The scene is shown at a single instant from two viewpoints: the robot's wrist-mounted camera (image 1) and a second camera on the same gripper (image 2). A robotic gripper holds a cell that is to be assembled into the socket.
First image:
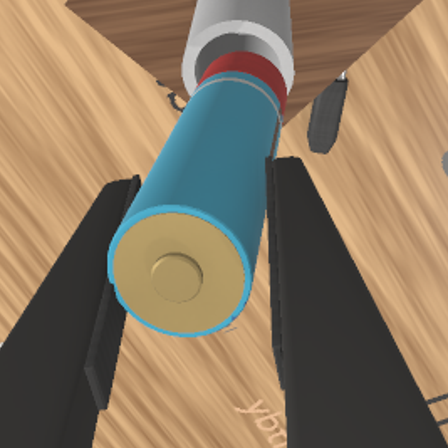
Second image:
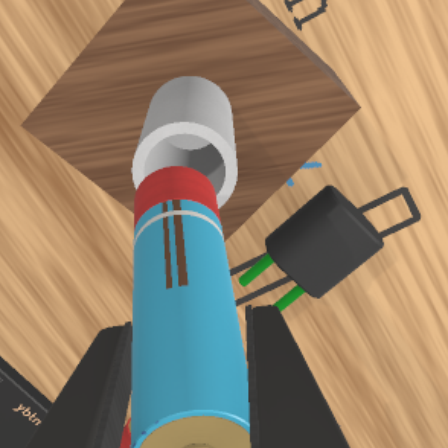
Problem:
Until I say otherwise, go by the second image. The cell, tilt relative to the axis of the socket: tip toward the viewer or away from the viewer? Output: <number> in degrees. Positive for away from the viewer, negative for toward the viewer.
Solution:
-8
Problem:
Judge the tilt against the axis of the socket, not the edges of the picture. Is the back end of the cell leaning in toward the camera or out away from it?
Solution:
away
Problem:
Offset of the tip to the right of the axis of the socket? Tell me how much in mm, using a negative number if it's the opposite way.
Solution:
-1.5
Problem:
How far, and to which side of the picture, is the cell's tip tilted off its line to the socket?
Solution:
6° to the left
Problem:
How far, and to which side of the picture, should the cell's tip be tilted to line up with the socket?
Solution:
6° to the right
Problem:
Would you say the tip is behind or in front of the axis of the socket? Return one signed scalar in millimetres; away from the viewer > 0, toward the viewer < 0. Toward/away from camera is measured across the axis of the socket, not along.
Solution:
1.9
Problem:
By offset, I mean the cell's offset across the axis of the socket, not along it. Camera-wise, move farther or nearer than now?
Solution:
Nearer
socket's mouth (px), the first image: [237, 71]
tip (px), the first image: [243, 92]
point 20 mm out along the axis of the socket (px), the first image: [233, 117]
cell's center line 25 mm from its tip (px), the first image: [226, 141]
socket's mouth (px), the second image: [184, 172]
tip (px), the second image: [175, 200]
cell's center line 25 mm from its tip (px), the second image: [181, 271]
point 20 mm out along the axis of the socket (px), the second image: [181, 207]
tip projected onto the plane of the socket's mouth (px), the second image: [177, 178]
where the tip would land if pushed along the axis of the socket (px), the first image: [245, 65]
